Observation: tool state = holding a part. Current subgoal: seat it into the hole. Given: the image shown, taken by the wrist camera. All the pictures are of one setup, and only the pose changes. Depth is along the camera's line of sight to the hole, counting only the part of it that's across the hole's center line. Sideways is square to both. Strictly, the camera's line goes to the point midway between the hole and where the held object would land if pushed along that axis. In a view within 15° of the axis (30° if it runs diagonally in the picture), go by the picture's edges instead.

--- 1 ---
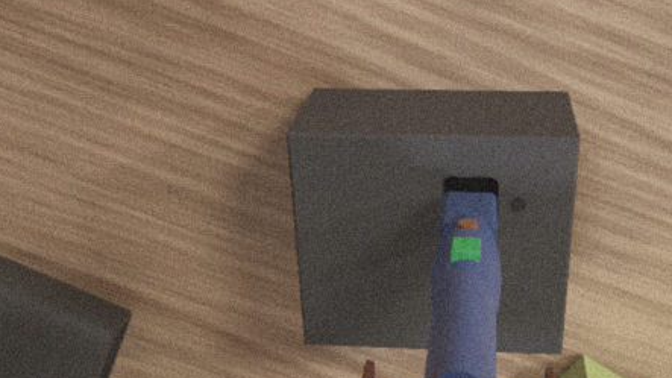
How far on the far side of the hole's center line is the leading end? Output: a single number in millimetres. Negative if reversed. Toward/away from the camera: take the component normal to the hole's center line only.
0.0
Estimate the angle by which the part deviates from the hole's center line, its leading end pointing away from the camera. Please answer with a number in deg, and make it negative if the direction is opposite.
0.0
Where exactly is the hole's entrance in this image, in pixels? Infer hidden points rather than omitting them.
(470, 202)
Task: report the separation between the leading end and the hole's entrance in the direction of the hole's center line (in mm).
2.9 mm

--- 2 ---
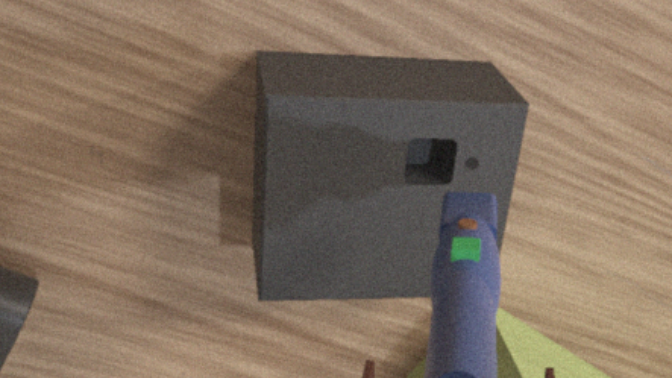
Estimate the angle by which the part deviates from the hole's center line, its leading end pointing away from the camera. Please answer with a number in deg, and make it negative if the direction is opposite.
10.9
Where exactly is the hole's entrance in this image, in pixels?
(430, 162)
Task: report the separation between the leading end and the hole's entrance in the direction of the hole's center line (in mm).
17.1 mm

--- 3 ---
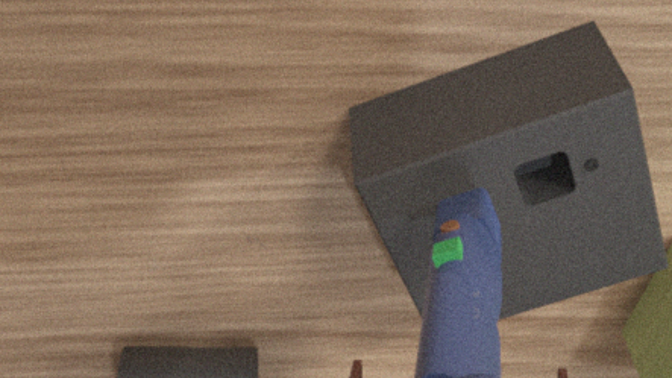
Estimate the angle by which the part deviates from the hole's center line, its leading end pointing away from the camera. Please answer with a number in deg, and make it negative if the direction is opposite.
15.2
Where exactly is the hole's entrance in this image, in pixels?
(545, 179)
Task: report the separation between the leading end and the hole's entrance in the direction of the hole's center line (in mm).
5.6 mm

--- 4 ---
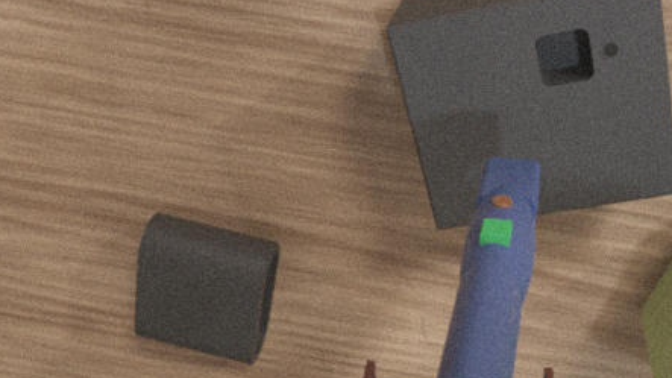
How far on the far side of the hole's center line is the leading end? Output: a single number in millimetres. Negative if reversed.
9.2
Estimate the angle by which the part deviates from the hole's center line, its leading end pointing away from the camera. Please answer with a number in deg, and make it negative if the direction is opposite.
-5.4
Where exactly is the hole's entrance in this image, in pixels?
(564, 58)
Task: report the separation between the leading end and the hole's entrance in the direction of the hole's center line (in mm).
22.2 mm

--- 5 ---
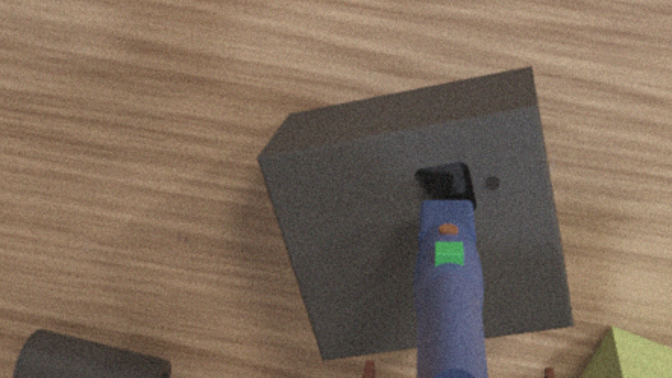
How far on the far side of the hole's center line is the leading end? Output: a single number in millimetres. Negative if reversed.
2.5
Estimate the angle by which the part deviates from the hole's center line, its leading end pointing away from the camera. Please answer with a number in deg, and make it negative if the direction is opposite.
1.2
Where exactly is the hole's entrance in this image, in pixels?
(445, 191)
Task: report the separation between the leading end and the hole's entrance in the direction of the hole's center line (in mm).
4.1 mm

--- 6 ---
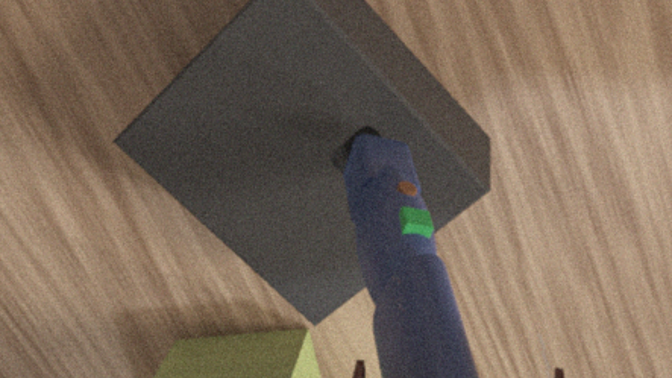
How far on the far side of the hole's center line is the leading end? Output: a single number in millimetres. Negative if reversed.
-3.1
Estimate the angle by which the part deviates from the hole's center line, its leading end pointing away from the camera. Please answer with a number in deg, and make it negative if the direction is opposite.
-6.7
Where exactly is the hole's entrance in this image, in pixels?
(367, 160)
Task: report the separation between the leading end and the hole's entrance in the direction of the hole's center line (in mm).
4.6 mm

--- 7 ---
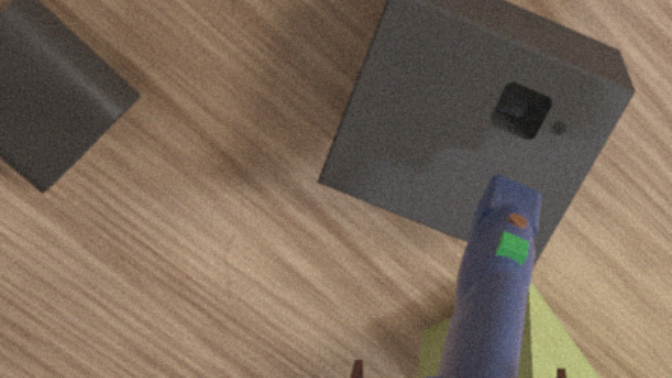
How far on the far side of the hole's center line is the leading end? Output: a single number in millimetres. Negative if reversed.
3.6
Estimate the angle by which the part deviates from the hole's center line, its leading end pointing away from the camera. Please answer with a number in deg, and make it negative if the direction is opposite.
0.6
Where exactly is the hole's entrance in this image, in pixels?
(520, 111)
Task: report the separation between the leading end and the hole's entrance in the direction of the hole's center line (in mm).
22.5 mm

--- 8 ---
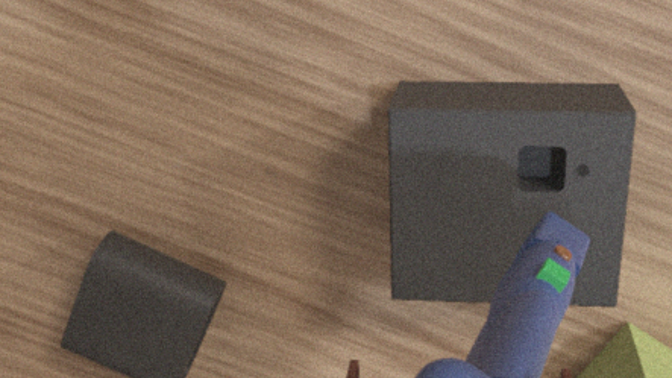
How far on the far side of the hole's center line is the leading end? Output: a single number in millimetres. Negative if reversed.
1.2
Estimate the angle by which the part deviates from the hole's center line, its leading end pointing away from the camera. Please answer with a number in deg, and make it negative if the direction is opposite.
3.3
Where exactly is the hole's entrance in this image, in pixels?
(541, 169)
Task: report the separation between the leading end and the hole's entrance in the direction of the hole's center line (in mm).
26.9 mm
